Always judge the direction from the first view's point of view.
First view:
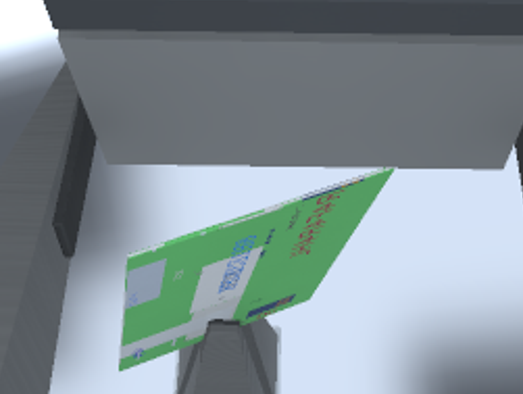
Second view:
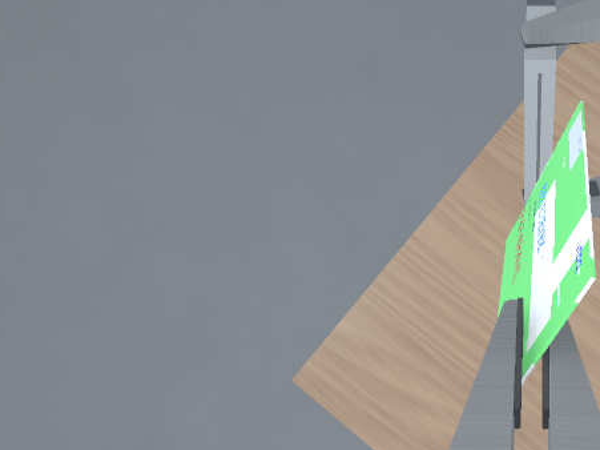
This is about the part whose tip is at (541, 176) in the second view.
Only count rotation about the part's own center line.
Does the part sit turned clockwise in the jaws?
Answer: no
